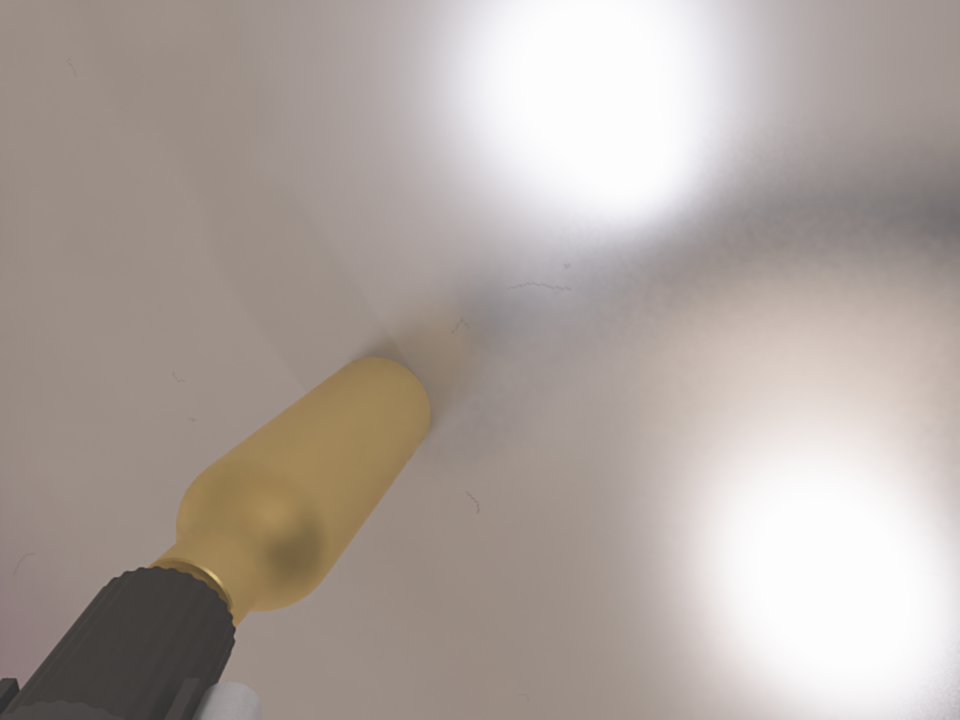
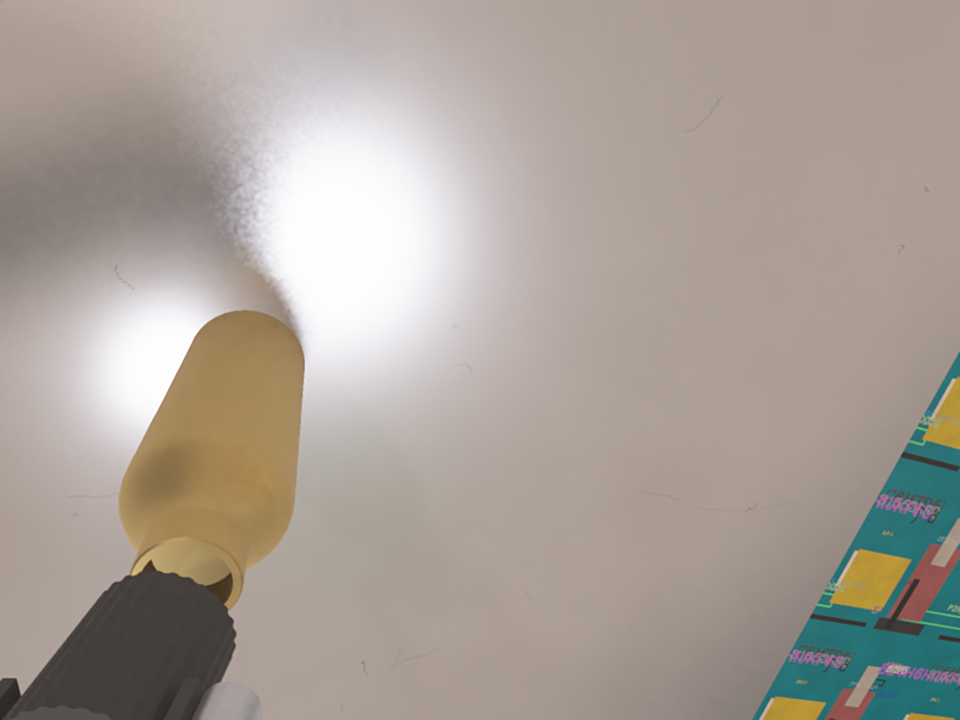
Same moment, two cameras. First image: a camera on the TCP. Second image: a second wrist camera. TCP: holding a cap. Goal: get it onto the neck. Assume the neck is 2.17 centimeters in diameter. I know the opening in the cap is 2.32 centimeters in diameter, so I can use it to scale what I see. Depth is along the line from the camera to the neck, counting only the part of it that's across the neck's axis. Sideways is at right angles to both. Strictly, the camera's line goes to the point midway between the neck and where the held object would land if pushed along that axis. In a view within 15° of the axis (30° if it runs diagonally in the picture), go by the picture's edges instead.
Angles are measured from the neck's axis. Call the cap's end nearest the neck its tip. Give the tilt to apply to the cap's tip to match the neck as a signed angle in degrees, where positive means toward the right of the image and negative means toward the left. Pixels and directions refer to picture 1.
+10°

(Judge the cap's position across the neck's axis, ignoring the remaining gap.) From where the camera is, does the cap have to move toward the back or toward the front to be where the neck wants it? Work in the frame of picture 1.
back

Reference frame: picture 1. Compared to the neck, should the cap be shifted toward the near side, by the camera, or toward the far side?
Toward the far side, 3.6 mm.

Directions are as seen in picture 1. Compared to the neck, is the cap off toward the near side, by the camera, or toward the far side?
Toward the near side, 3.6 mm.
